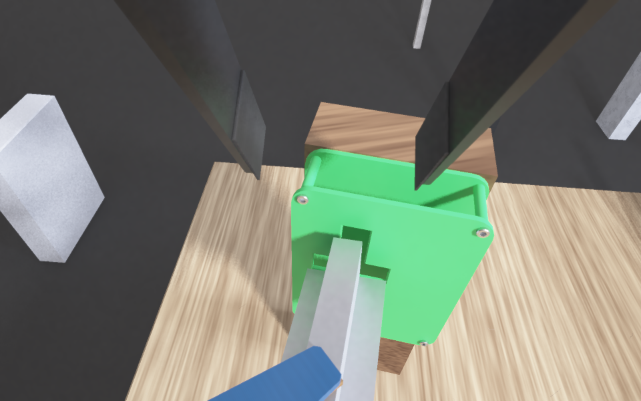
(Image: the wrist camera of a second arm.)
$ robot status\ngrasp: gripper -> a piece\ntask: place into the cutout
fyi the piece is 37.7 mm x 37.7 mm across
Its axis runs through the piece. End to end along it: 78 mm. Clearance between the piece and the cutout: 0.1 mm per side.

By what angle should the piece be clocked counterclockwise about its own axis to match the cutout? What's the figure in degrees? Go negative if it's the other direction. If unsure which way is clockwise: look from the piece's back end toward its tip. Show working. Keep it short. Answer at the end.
Across its tip, its midline runs from (306, 260) to (387, 272)
Matched to the cutout, that would run from (306, 258) to (387, 274)
So it's rolled about 4° counterclockwise
Answer: -4
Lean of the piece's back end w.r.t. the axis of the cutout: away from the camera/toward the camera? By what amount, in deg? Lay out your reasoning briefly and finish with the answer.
Tip at (346, 266)
30 mm back along its center line: (335, 324)
If it were straight, that would be at (334, 325)
The difference has a component of 1.3 px toward the camera
At about 1.15 px/mm, that's 1.3 / 1.15 = 1.1 mm
Its back end leans asin(1.1 / 30) = 2° that way, so its tip points away from the camera
Answer: toward, 2°
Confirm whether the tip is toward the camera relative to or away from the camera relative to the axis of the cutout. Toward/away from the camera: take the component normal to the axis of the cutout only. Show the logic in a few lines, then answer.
Tip at (346, 266), cutout at (352, 254)
Gap along the axis ≈ 8.8 mm
Pushed straight in, it lands at (349, 251)
Its miss has a component of 2.2 px toward the camera
Scale that way ≈ 1.26 px/mm
Offset = 2.2 / 1.26 = 1.7 mm
Answer: toward
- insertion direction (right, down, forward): [0.21, -0.70, 0.68]
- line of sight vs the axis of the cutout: 53°
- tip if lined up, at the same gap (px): (349, 269)
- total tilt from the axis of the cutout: 2°
